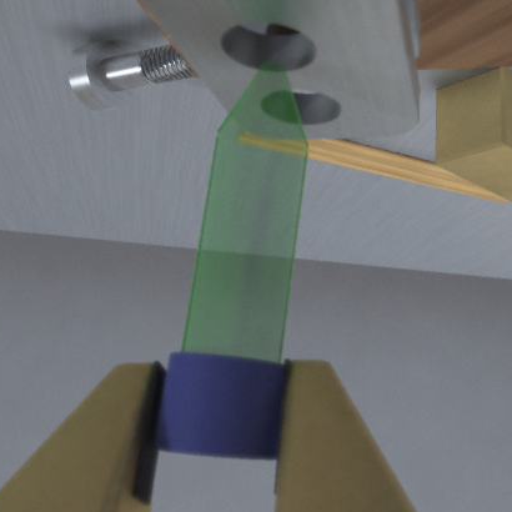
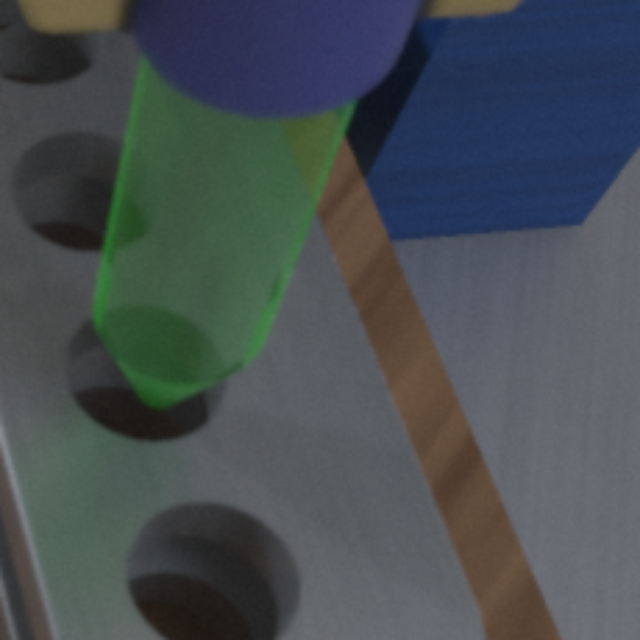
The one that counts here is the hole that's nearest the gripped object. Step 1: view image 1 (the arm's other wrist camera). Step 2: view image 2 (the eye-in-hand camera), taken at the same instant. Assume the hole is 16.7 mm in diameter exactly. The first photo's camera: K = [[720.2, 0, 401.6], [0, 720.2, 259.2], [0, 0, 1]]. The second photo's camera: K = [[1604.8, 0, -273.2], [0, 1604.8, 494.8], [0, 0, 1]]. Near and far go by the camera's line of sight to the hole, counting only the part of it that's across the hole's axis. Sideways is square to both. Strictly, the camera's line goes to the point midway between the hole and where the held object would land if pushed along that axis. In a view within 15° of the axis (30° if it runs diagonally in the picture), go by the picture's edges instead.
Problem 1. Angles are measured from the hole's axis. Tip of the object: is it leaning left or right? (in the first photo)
Right.
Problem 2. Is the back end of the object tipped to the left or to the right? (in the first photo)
left
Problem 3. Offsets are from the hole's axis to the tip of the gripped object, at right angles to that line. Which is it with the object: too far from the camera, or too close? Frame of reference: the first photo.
Too far from the camera, 3.2 mm.
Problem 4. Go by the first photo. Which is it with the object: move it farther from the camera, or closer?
Move it closer to the camera, 3.2 mm.
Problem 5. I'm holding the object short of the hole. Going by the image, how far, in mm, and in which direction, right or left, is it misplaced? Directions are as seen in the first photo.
1.0 mm, right
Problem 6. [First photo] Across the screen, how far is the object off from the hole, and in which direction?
1.0 mm to the right
